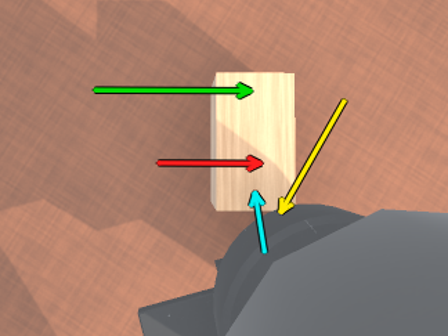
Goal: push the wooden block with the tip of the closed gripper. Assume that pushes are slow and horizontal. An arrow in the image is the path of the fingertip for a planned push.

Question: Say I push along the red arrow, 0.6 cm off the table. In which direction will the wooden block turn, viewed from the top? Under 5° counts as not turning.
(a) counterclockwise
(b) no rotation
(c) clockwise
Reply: a
